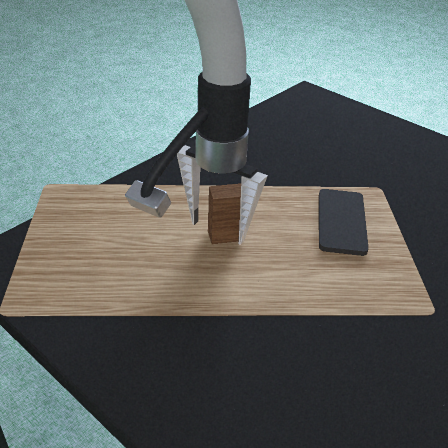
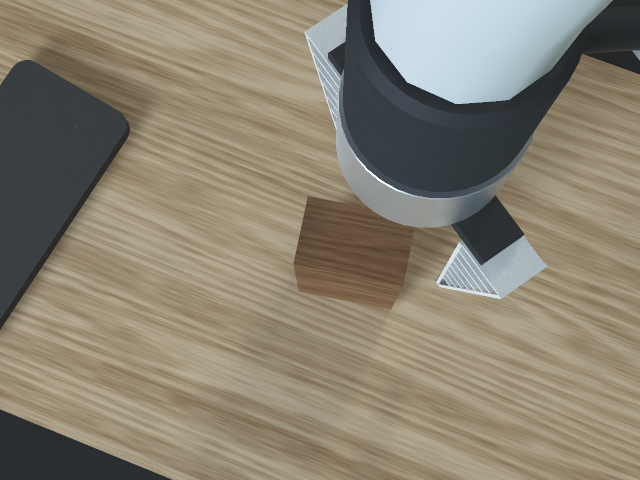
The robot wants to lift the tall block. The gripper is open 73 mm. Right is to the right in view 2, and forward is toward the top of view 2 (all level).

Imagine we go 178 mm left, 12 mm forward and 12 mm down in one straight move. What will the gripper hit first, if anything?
The tall block
